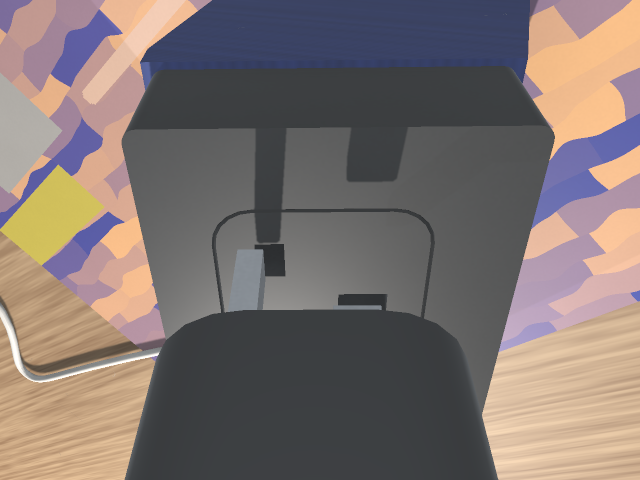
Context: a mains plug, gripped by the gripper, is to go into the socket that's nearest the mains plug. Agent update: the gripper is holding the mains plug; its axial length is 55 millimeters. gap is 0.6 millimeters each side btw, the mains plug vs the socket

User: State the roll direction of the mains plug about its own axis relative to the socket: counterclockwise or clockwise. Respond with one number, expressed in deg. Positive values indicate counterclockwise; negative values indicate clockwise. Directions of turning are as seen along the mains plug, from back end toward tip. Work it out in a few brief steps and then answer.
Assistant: Across its tip, its midline runs from (244, 312) to (380, 311)
Matched to the socket, that would run from (244, 312) to (380, 311)
So it's rolled about 0°
Answer: 0

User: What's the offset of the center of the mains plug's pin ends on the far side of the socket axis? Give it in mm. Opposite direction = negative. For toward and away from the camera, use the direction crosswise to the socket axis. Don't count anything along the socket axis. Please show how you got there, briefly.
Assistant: Tip at (312, 312), socket at (322, 304)
Gap along the axis ≈ 10.1 mm
Pushed straight in, it lands at (312, 273)
Its miss has a component of 31.5 px toward the camera
Scale that way ≈ 3.95 px/mm
Offset = 31.5 / 3.95 = 8.0 mm
Answer: -8.0

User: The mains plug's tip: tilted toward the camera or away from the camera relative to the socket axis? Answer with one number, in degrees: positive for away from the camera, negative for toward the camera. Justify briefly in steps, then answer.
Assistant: If it were straight, the mains plug would be seen about 45° from end-on
It's seen about 45° from end-on
Its back end leans 45 - 45 = 0°
Answer: 0
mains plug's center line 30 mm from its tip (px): (311, 474)
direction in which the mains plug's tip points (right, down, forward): [0.01, -0.62, 0.79]
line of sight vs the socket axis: 44 degrees
